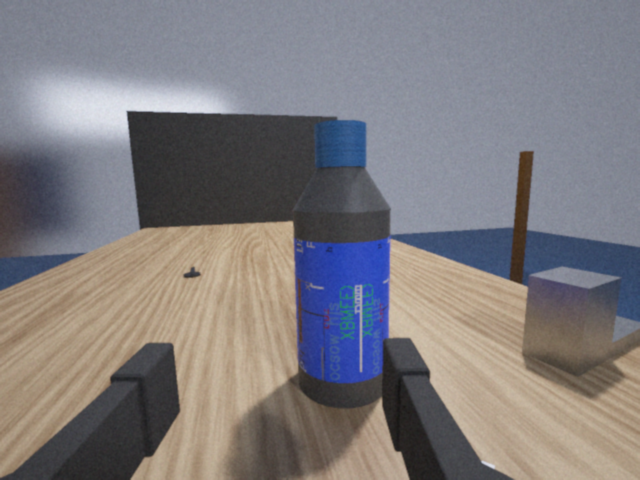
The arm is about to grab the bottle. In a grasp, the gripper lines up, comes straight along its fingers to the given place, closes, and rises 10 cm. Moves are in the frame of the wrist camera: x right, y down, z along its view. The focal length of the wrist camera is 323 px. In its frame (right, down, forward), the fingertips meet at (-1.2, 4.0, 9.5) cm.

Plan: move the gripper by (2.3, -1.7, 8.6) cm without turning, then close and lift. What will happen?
It's held firmly, and lifts cleanly.

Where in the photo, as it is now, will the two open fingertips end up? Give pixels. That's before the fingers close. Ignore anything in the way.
(286, 282) and (393, 280)
